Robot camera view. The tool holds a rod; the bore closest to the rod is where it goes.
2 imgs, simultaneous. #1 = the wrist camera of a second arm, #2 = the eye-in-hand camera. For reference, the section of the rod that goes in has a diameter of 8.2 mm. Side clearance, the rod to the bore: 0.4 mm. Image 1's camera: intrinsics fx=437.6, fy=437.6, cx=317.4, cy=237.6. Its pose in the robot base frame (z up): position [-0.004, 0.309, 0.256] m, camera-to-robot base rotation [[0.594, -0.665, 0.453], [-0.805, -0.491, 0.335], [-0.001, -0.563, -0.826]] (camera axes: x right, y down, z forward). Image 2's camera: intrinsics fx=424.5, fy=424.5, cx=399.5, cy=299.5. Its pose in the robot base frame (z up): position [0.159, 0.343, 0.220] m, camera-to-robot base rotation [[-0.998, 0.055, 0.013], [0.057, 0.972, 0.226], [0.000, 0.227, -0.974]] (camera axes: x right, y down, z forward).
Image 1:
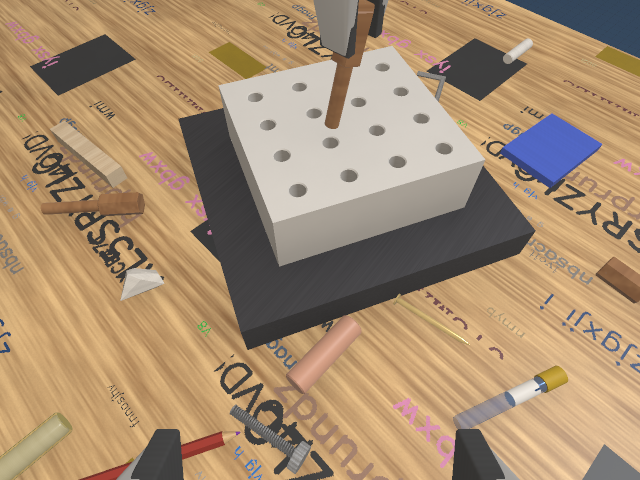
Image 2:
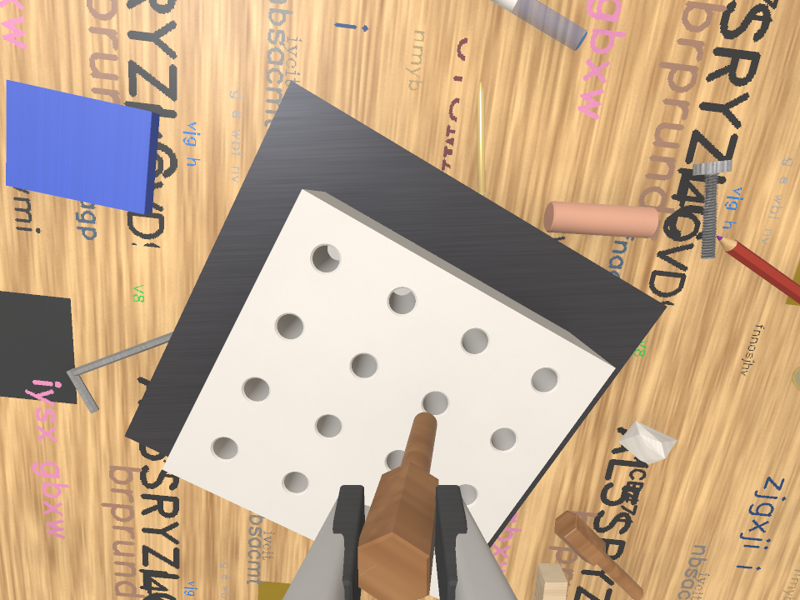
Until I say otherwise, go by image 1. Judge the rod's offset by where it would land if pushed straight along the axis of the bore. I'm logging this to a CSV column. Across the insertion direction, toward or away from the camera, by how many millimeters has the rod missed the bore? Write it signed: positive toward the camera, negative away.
-5.0
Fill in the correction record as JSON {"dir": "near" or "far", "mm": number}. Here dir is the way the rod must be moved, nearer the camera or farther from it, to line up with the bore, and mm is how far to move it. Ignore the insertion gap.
{"dir": "near", "mm": 5.0}
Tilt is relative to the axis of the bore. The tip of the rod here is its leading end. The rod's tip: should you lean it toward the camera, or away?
away
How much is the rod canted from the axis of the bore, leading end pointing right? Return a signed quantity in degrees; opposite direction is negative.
-9.1
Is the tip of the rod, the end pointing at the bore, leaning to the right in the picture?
No
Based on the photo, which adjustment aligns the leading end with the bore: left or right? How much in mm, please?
Left, 0.5 mm
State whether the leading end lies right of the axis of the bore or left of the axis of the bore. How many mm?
Right, 0.5 mm
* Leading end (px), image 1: (331, 124)
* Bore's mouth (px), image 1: (330, 142)
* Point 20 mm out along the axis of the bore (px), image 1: (331, 114)
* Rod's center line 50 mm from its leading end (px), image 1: (351, 38)
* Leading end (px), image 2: (425, 423)
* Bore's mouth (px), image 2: (435, 404)
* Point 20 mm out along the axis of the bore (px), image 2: (440, 434)
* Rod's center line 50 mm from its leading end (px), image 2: (404, 518)
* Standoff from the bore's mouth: 8.7 mm
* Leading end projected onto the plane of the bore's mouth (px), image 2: (423, 411)
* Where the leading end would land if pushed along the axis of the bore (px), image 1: (331, 136)
